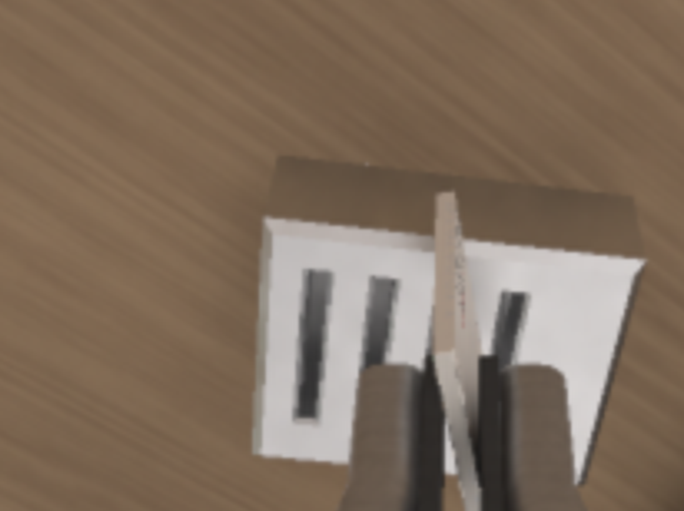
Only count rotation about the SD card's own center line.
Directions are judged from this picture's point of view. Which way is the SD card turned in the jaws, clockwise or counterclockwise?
Counterclockwise
